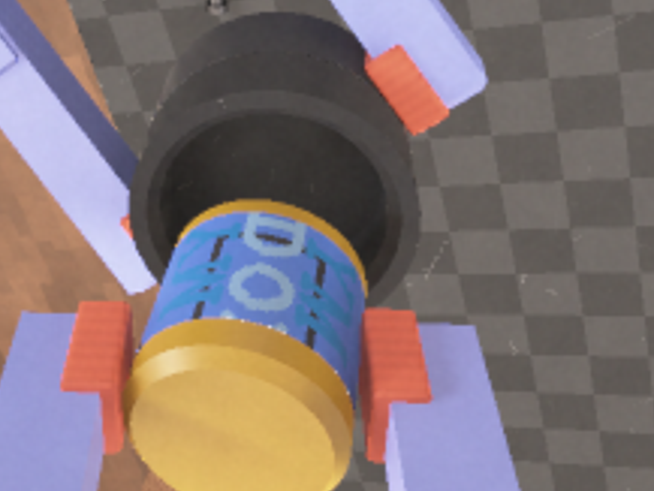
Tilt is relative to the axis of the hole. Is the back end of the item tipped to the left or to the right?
left

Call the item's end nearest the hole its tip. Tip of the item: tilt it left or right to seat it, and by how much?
Left by 6°

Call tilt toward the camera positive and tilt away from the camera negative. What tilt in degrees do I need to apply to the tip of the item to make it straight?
-5°

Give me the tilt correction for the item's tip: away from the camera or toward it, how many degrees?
Away from the camera, 5°

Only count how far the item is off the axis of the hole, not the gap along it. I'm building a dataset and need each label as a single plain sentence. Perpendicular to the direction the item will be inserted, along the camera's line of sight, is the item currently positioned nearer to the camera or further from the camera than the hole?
It is positioned further from the camera.
